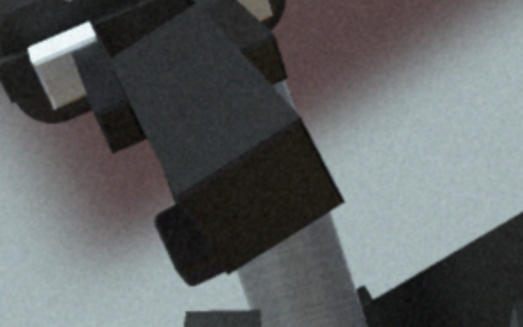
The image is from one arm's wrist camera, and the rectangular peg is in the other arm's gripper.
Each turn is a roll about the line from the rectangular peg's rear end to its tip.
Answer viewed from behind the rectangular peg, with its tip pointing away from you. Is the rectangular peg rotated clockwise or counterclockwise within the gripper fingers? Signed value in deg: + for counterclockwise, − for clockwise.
-9.7

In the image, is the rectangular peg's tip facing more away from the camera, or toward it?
toward
